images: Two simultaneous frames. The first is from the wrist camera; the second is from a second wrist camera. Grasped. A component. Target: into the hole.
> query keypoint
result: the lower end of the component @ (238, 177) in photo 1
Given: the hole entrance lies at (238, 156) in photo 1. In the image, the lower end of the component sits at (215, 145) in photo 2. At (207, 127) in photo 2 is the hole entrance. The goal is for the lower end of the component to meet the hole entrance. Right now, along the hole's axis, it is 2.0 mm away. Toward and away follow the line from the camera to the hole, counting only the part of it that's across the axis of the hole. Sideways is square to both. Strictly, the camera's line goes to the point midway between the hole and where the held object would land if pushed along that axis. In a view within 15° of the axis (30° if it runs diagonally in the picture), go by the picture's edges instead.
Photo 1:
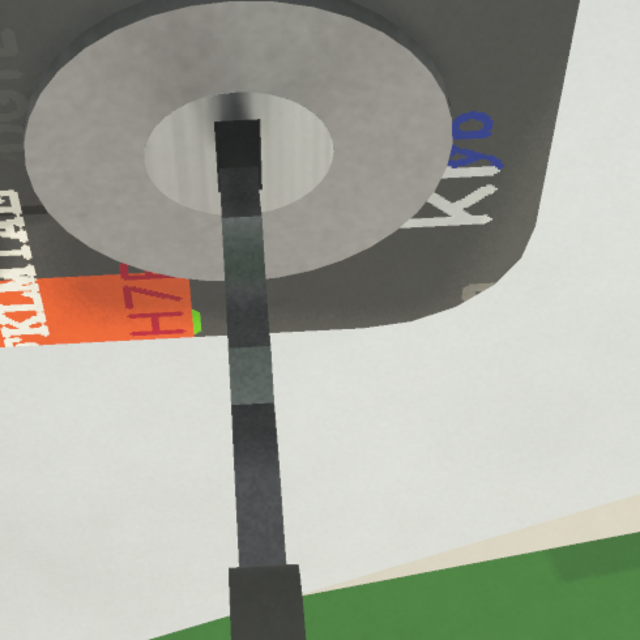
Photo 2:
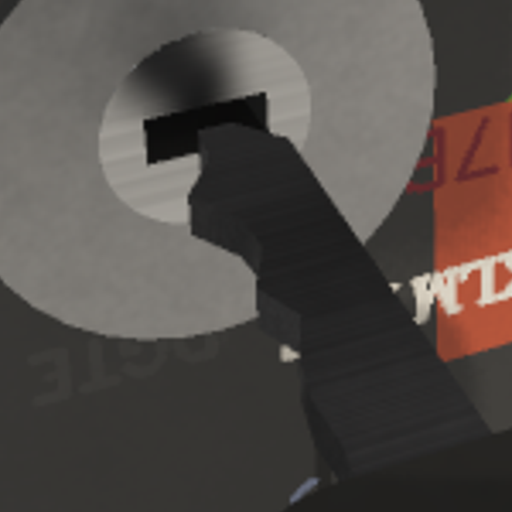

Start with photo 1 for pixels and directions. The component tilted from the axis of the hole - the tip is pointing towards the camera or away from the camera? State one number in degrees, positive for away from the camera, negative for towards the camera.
0

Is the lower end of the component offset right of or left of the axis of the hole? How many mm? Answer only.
left, 0.1 mm

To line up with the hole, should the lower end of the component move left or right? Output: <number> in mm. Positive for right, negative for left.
0.1

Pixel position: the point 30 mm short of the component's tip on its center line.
(263, 591)

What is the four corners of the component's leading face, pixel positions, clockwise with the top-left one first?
(219, 168), (257, 166), (258, 186), (220, 188)

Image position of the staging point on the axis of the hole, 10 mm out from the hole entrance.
(245, 273)

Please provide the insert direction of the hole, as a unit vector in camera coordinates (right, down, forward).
[-0.03, -0.78, 0.62]

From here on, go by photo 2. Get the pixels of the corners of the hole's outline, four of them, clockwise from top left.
(142, 119), (266, 91), (269, 135), (147, 165)

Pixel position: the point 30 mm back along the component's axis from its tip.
(417, 469)

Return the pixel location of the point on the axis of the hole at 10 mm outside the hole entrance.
(262, 216)

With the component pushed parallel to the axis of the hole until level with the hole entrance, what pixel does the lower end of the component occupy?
(205, 129)

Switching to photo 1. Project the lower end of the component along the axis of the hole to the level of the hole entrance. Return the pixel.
(237, 155)
